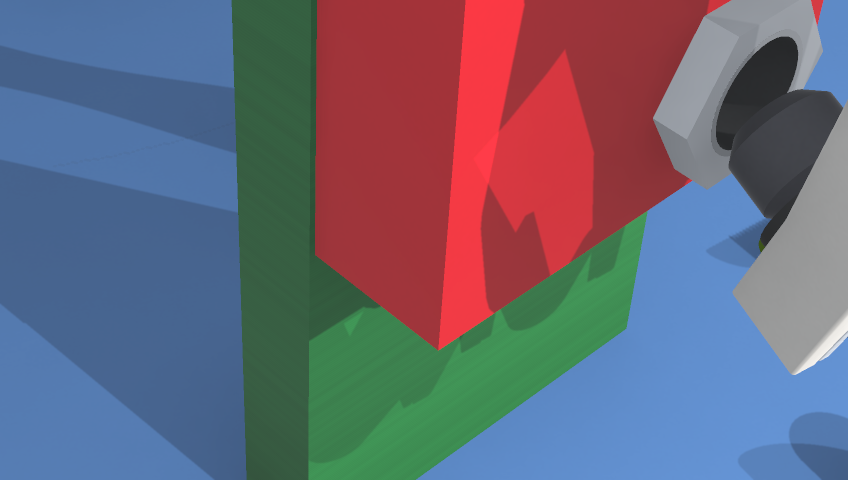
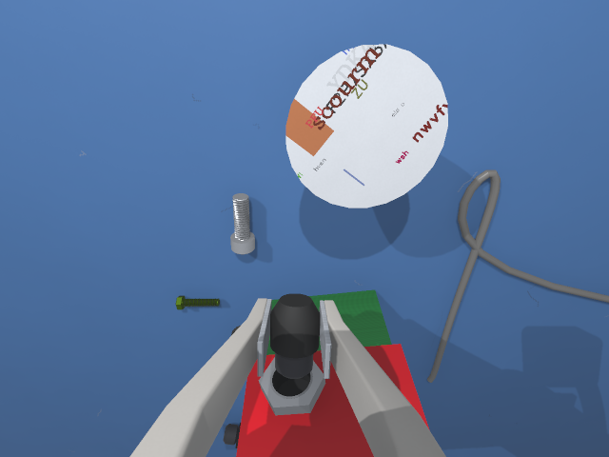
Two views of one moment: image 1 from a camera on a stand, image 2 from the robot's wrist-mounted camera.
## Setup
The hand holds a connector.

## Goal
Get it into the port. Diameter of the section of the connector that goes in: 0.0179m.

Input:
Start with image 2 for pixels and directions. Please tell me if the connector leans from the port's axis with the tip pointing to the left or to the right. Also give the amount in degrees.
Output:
left, 12°

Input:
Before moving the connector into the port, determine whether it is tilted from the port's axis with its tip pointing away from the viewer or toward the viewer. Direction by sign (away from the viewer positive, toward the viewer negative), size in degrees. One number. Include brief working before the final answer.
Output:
If it were straight, the connector would be seen about 36° from end-on
It's seen about 55° from end-on
Its back end leans 55 - 36 = 19° away from the viewer, so its tip points toward the viewer
Final answer: -19

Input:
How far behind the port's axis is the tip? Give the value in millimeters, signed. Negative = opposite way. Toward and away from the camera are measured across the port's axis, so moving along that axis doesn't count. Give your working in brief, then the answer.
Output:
Image 2: tip at (293, 370), port at (291, 378)
Image 1: tip at (769, 117), port at (757, 93)
Let g be the gap along the axis, d the offset away from image 2's camera, and s the offset to the right in image 2
s ≈ 1.9 mm
In image 2 it looks 2.9 mm out along the axis: 0.57 g + 0.82 d - 0.01 s = 2.9
In image 1 it looks 3.3 mm out along the axis: 0.91 g + 0.32 d - 0.25 s = 3.3
Solving: g = 3.8 mm, d = 0.9 mm
Final answer: 0.9

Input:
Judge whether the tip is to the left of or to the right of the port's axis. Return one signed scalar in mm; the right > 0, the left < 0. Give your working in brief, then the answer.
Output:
Tip at (293, 370), port at (291, 378)
Gap along the axis ≈ 3.8 mm
Pushed straight in, it lands at (294, 375)
Its miss has a component of 3.9 px to the right
Scale that way ≈ 2.1 px/mm
Offset = 3.9 / 2.1 = 1.9 mm
Final answer: 1.9
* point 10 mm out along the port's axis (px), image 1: (813, 127)
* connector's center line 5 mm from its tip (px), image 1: (790, 144)
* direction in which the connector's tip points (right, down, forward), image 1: [-0.52, -0.79, 0.32]
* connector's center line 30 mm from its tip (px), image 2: (295, 312)
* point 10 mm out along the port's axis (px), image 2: (288, 364)
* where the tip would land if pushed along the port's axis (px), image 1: (748, 105)

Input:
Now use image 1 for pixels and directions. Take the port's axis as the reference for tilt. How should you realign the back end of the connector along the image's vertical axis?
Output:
Tilt it up
